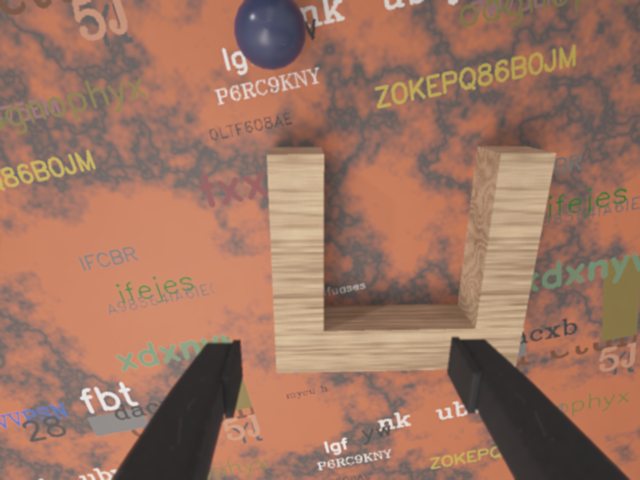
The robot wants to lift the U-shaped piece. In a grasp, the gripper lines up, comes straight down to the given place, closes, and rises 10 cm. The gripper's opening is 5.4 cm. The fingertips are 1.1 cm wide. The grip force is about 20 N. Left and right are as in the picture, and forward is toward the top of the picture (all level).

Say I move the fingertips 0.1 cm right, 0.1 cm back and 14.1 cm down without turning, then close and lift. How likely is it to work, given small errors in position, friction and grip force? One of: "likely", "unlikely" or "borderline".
unlikely

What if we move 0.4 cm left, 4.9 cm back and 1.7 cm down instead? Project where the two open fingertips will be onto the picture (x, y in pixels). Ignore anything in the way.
[247, 448] and [405, 444]

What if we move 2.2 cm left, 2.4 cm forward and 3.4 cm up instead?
[60, 360] and [396, 355]

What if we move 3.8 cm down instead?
[258, 290] and [412, 289]

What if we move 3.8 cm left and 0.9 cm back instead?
[99, 389] and [304, 385]
